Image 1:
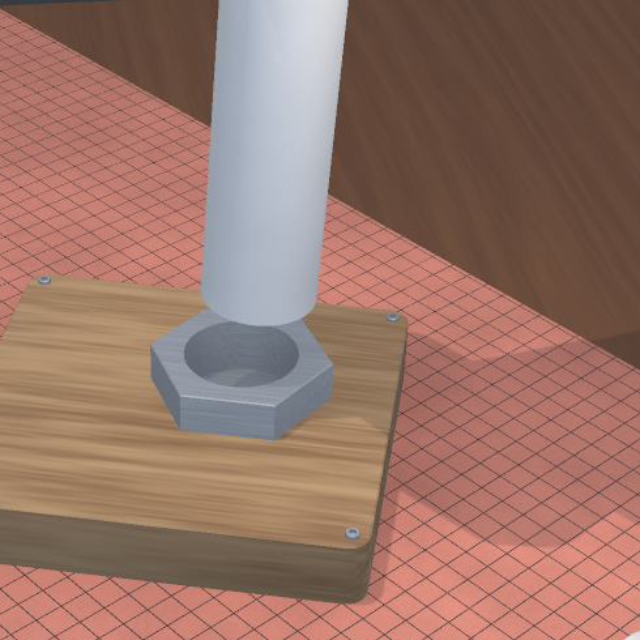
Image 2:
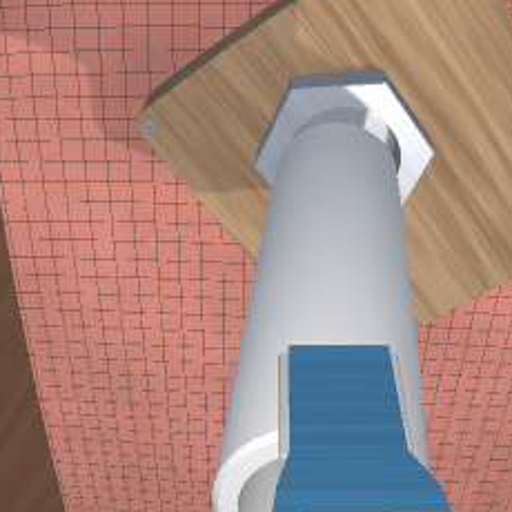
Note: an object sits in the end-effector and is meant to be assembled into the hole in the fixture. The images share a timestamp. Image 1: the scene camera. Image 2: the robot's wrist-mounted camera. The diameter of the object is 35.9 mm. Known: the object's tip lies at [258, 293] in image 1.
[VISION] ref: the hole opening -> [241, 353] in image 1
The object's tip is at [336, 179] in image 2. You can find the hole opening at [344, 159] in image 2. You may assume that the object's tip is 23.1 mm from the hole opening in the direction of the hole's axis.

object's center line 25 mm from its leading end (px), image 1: [264, 224]
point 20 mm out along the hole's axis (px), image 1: [242, 300]
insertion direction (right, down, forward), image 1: [-0.05, 0.82, 0.57]
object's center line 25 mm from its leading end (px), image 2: [335, 216]
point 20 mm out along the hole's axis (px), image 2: [346, 186]
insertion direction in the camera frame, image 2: [0.00, -0.67, 0.74]
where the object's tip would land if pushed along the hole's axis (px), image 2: [334, 147]
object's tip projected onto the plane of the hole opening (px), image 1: [257, 354]
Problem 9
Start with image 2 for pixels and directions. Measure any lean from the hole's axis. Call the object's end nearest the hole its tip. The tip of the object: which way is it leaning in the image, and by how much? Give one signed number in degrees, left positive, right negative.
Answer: -2.2°
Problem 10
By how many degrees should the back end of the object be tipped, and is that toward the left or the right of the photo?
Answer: 2.2°, toward the right.
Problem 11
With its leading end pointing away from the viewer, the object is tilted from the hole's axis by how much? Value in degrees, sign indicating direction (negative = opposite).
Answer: 2.3
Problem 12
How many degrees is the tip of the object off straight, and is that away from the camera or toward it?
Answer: 2.3°, away from the camera
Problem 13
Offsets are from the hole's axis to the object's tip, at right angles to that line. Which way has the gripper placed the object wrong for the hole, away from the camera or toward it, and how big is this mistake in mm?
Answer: Toward the camera, 4 mm.
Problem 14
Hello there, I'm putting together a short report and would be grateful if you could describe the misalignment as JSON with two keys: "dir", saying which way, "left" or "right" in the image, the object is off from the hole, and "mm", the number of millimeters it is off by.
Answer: {"dir": "left", "mm": 3}
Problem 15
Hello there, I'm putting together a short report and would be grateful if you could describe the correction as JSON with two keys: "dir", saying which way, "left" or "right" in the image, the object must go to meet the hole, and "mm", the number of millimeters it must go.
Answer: {"dir": "right", "mm": 3}
